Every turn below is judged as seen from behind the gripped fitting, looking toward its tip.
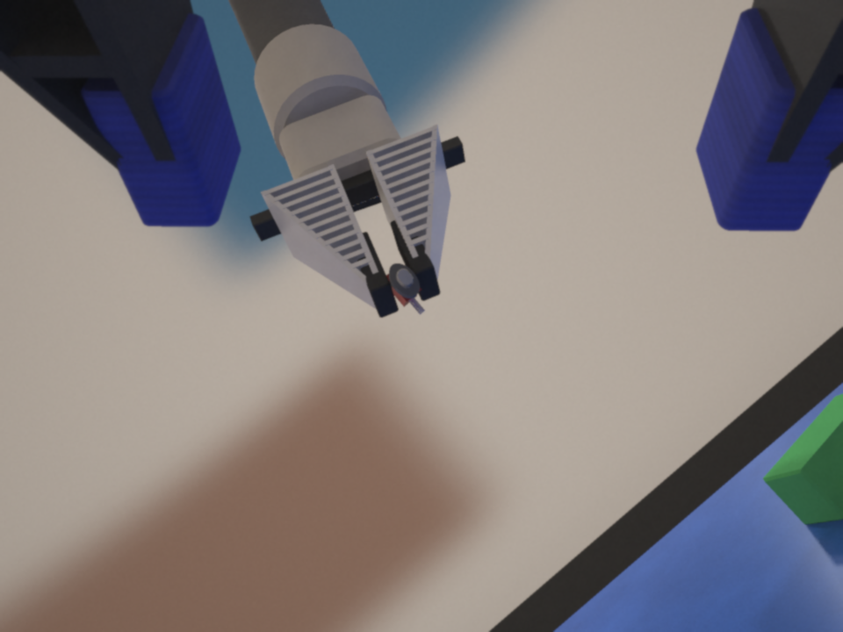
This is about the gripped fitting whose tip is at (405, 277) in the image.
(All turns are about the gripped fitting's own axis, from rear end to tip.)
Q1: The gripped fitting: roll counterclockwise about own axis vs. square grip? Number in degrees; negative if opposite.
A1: -18.5
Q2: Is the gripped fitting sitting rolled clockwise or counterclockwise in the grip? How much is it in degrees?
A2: clockwise, 18.5°
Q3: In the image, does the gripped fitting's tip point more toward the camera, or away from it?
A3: toward
